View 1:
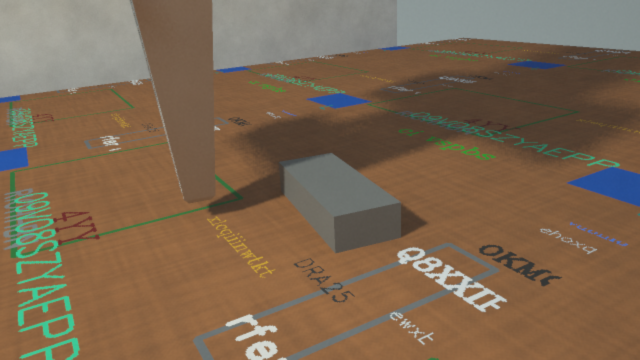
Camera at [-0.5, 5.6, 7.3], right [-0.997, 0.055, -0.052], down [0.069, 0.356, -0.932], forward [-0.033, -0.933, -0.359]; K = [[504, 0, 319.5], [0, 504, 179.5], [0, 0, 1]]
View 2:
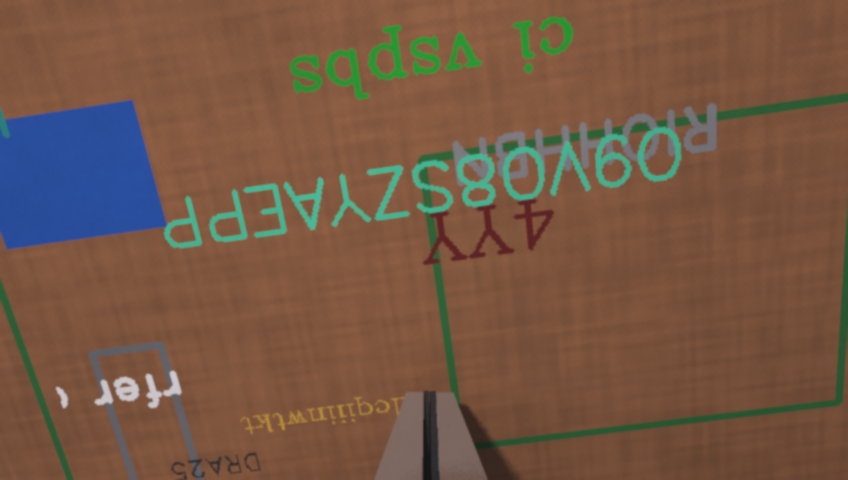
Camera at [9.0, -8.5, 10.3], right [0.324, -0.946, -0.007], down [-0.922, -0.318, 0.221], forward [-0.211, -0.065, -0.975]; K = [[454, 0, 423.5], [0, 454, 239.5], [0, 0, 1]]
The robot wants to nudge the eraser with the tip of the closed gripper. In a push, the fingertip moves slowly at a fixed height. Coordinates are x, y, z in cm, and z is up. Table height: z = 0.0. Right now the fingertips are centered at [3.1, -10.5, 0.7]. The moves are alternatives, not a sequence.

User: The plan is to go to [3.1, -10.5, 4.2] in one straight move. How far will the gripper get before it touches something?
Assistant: All the way

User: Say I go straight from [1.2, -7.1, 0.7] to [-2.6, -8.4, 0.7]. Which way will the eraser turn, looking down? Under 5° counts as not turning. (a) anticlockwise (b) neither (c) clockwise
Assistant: a

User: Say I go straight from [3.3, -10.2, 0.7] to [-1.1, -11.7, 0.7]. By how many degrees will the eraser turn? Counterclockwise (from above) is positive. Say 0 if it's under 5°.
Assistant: -29

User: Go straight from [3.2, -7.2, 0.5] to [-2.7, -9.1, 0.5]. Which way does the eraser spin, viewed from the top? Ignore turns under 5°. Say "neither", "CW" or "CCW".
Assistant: CCW

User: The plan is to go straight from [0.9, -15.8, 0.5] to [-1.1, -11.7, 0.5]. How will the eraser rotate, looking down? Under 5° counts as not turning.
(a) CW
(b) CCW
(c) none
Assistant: c

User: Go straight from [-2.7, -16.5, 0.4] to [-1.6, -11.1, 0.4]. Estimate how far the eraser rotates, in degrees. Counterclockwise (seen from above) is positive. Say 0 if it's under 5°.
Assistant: 18

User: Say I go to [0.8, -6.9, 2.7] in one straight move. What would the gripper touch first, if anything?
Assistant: Nothing
